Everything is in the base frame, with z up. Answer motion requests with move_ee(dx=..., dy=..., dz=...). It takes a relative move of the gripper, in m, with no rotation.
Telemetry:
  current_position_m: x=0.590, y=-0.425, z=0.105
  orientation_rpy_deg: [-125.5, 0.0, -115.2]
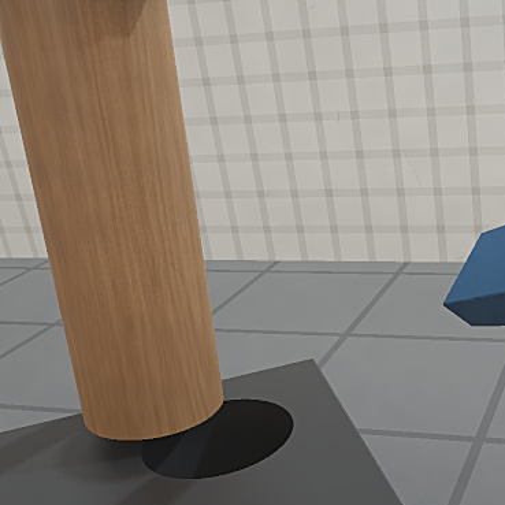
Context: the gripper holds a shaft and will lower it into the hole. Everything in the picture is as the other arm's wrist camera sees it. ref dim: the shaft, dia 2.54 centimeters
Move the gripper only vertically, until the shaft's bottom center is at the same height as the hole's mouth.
move_ee(dx=0.000, dy=0.000, dz=-0.003)
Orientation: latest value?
[-125.5, 0.0, -115.2]
